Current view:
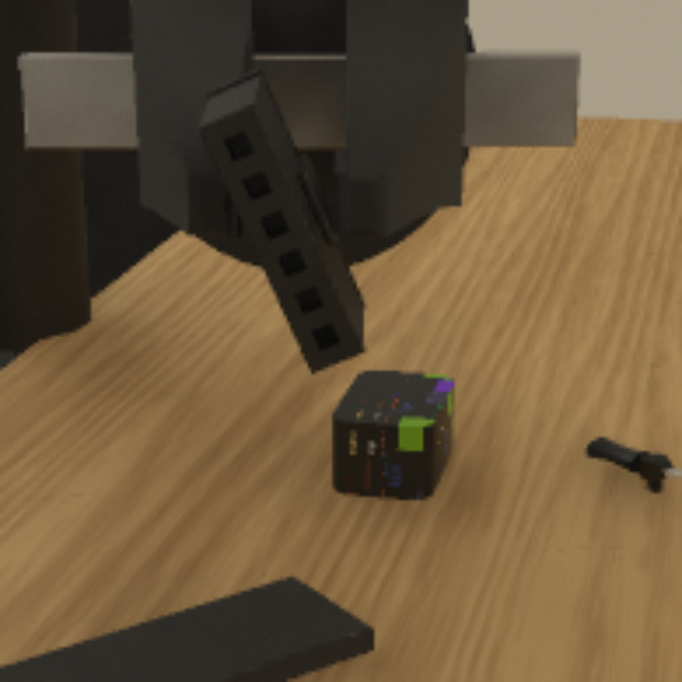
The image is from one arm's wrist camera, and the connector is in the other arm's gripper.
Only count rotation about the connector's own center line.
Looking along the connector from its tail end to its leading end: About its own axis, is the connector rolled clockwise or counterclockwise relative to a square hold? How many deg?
23 degrees clockwise

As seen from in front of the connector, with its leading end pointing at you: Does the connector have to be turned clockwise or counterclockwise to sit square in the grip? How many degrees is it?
23 degrees clockwise

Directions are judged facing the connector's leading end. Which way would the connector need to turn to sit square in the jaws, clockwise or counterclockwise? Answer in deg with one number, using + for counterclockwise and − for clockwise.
-23

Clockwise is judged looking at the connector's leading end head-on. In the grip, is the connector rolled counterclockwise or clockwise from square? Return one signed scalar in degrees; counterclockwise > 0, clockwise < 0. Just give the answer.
23
